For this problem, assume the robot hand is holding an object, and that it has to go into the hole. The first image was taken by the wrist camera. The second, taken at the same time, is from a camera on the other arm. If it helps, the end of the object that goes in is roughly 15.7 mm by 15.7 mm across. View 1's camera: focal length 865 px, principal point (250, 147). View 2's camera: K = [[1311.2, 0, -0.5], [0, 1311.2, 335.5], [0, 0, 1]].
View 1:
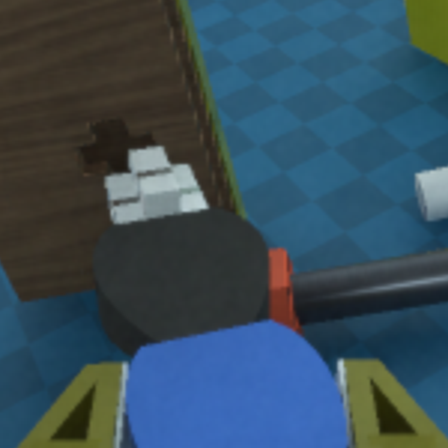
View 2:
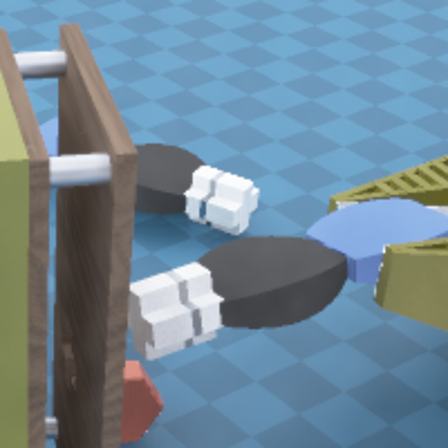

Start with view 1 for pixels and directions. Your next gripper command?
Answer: Tilt the object's tail end 13° left and 10° to the far side, pivoting on its tip. Roll it 11° counterclockwise, as seen from its tail end. Move the object 6.6 mm left and 3.6 mm to the far side. Then push it straight in.

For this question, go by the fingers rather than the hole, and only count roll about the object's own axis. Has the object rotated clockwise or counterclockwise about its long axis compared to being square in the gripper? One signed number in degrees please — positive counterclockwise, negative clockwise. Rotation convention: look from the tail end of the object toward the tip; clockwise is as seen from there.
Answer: 1

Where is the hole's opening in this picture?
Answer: (117, 154)

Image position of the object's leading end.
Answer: (148, 183)

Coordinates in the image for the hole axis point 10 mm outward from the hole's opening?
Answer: (112, 185)

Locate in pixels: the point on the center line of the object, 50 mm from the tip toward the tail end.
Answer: (210, 355)

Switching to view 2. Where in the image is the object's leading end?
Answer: (136, 323)

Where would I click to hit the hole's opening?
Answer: (84, 352)

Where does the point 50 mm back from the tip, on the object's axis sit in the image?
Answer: (336, 255)

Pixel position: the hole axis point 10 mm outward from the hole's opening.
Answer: (132, 348)

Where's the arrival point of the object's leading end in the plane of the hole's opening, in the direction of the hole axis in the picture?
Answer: (78, 328)

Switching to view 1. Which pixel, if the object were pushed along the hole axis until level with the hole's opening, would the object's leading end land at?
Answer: (152, 144)

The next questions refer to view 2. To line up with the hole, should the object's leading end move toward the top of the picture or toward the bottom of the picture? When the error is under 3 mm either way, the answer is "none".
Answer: Down
